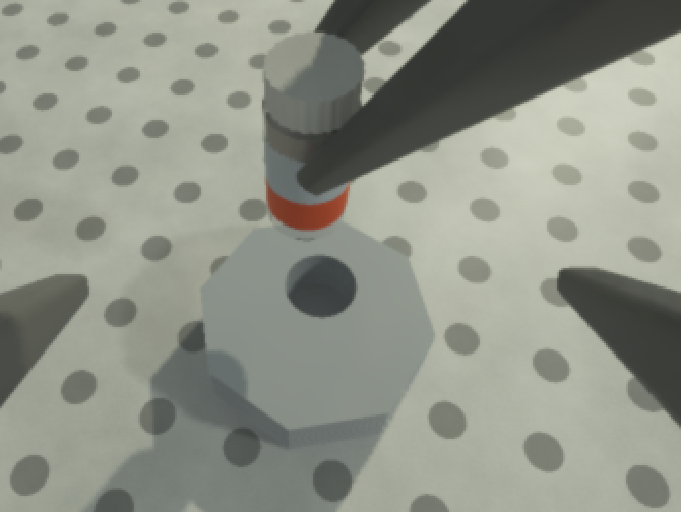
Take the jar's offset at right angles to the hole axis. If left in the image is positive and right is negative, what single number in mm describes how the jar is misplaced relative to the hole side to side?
+7.1 mm
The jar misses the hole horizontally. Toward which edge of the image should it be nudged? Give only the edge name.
right
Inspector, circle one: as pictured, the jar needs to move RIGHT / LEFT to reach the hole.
Right
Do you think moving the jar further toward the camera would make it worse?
No
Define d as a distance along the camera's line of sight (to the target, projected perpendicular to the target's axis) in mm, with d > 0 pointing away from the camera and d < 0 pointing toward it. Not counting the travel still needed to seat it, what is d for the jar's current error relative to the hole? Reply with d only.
6.3
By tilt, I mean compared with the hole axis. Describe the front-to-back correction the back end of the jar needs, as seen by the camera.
Leaning away from the camera
